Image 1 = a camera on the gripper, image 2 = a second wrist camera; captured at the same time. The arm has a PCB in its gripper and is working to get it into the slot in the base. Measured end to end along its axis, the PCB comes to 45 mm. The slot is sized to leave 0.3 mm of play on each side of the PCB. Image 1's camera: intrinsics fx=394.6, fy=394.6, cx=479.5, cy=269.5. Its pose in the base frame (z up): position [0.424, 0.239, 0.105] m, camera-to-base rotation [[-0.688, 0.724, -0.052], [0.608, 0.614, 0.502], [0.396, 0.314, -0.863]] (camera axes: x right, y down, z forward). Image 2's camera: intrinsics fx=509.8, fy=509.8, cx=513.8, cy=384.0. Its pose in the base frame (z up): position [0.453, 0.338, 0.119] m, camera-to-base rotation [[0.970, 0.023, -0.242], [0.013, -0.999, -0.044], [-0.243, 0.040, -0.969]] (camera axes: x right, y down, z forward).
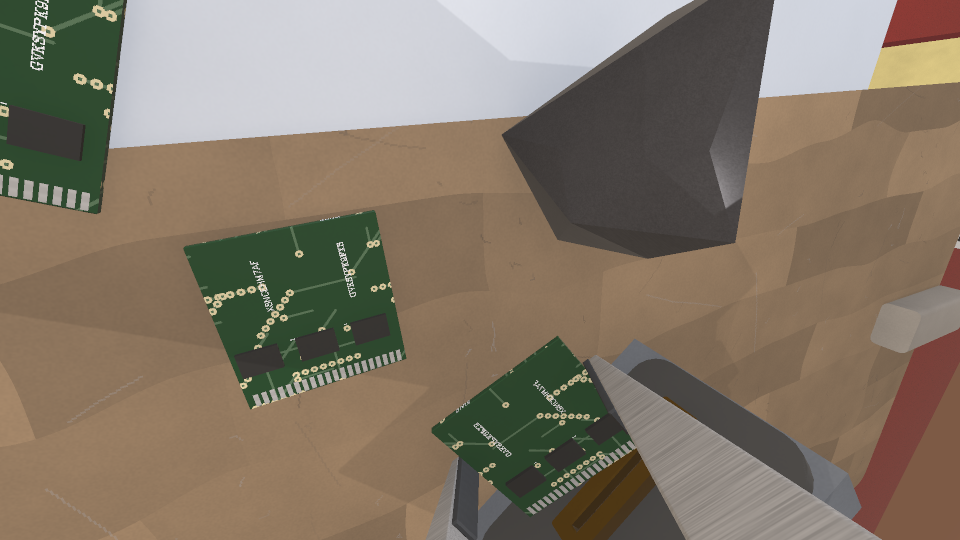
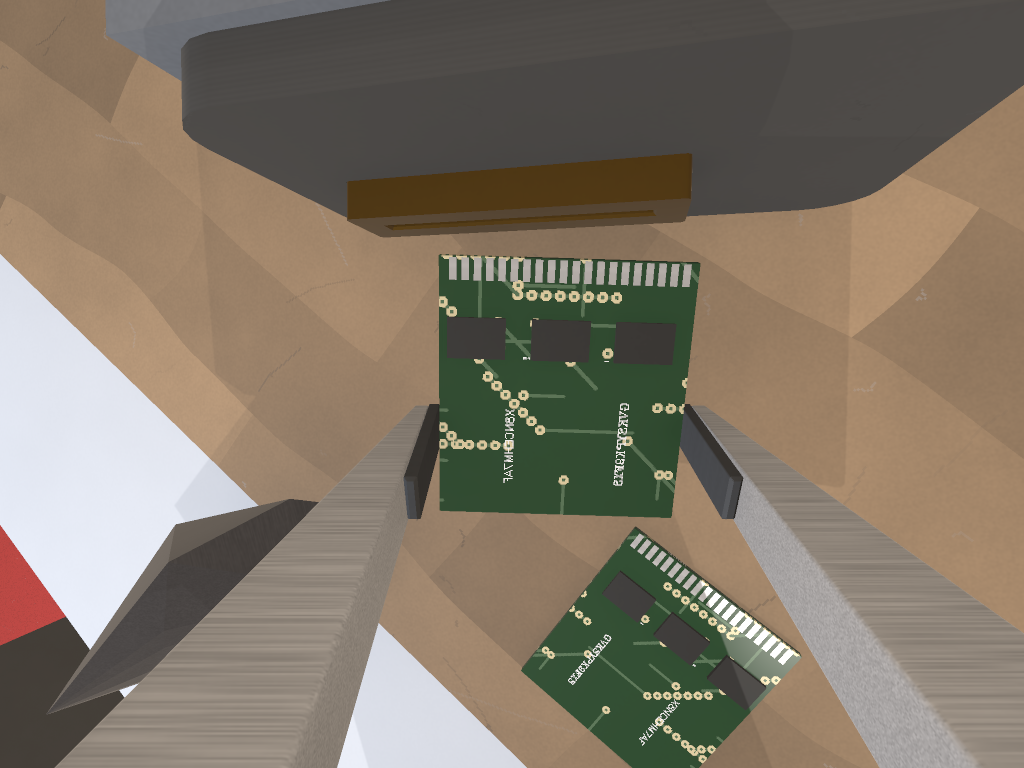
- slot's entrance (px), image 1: (622, 472)
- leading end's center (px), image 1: (586, 478)
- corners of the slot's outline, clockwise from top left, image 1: (667, 416), (673, 421), (575, 531), (571, 524)
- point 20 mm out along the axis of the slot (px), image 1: (590, 446)
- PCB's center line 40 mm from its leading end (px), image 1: (505, 397)
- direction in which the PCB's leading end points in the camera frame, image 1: [0.62, 0.71, 0.33]
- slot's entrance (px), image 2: (513, 220)
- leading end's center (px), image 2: (569, 258)
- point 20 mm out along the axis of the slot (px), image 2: (512, 346)
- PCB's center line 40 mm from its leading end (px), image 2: (556, 485)
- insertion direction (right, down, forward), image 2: [0.01, -1.00, -0.04]
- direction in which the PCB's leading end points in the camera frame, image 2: [0.03, -0.97, -0.24]
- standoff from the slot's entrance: 5 mm
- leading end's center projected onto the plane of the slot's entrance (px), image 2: (569, 224)
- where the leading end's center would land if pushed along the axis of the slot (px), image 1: (594, 484)
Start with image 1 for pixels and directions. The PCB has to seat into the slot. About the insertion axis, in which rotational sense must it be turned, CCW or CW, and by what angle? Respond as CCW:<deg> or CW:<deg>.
CCW:14
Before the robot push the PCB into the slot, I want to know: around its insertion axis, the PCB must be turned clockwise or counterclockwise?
Counterclockwise
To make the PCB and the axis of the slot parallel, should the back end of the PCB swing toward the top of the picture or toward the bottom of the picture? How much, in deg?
down, 11°
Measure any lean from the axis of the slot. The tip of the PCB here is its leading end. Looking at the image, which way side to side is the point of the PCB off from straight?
Right
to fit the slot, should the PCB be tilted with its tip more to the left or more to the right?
left
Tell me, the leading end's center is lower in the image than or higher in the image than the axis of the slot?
lower
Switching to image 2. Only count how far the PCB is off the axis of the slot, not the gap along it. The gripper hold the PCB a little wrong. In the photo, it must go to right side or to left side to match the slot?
Left side
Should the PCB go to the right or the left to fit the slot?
It should go to the left.
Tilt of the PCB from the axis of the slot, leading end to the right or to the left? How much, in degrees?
right, 2°
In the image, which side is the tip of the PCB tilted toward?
Right
